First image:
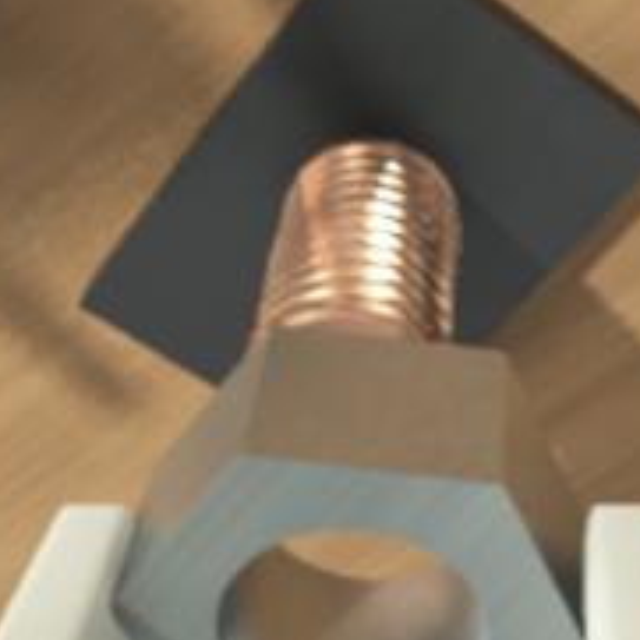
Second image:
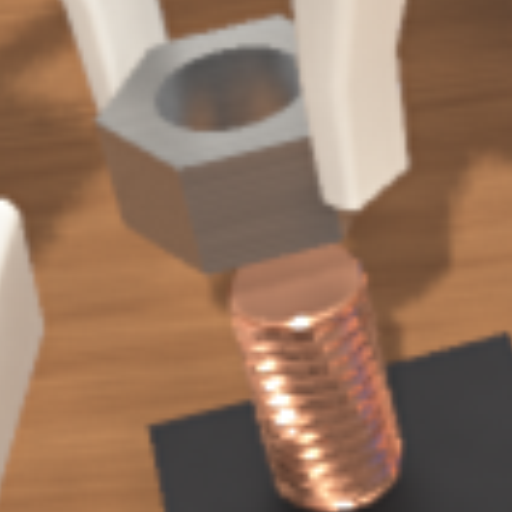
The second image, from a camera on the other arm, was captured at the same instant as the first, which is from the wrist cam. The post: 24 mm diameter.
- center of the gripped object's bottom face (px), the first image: [371, 490]
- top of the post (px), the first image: [342, 398]
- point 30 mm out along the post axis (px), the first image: [309, 584]
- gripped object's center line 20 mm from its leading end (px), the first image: [352, 631]
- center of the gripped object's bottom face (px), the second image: [254, 193]
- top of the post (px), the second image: [294, 280]
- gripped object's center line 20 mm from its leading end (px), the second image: [231, 89]
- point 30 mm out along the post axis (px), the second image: [260, 130]
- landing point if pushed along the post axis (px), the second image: [273, 272]
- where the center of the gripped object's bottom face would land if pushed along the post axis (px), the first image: [383, 396]
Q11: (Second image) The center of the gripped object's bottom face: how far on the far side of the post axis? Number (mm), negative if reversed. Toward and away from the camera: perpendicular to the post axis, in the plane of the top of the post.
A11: +3.4
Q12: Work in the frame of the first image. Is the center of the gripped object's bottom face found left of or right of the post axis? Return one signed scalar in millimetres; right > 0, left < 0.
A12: +4.6
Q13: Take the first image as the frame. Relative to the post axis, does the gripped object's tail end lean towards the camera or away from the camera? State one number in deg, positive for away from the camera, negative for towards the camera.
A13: 0
